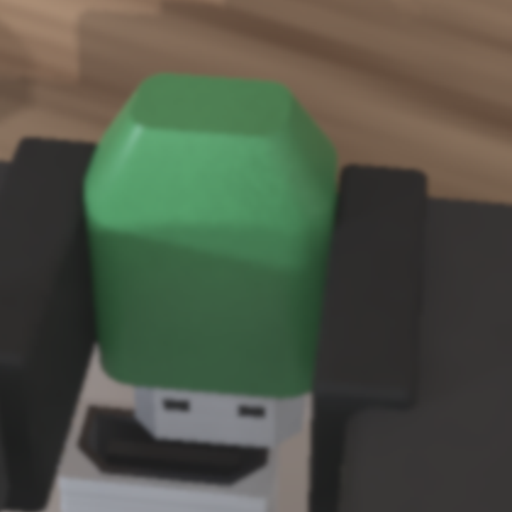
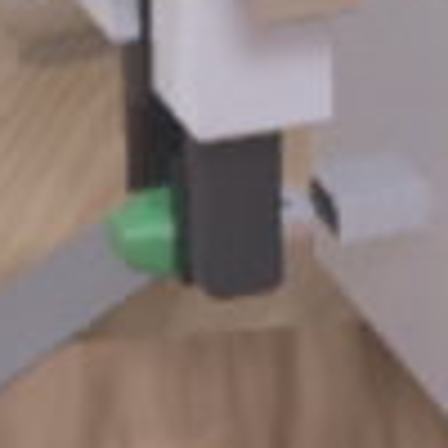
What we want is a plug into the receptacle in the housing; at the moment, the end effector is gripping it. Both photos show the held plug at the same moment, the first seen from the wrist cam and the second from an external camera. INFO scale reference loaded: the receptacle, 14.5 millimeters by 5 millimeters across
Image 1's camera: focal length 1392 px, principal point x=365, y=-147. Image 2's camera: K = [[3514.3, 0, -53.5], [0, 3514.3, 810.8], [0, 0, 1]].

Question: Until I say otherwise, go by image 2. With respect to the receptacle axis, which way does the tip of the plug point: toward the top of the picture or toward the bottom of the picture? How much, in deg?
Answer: 1° up

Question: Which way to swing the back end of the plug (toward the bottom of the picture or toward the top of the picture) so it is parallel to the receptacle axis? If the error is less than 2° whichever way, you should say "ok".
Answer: ok

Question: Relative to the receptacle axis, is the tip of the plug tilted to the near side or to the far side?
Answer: far side

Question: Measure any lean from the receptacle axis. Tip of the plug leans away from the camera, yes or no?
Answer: Yes

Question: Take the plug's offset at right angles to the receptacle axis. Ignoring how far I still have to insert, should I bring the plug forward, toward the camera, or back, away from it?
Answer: I should bring it forward.

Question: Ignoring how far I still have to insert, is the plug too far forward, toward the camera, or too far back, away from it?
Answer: It's too far back.

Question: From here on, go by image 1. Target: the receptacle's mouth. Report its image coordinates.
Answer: x=173, y=446

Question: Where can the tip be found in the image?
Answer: x=219, y=421

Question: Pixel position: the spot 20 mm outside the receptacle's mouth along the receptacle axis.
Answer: x=173, y=271

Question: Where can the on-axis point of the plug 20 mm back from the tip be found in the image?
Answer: x=215, y=242

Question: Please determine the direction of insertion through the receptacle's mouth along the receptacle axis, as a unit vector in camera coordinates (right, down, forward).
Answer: [-0.06, 0.88, 0.47]

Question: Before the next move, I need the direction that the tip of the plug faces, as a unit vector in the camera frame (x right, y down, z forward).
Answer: [-0.03, 0.88, 0.47]

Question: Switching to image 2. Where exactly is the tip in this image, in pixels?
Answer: x=303, y=204

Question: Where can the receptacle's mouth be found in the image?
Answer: x=324, y=204

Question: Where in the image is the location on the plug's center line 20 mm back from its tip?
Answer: x=191, y=226

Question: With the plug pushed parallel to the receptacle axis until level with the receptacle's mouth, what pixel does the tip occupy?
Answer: x=317, y=201

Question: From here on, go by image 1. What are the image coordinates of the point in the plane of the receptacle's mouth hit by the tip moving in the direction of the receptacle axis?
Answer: x=219, y=442
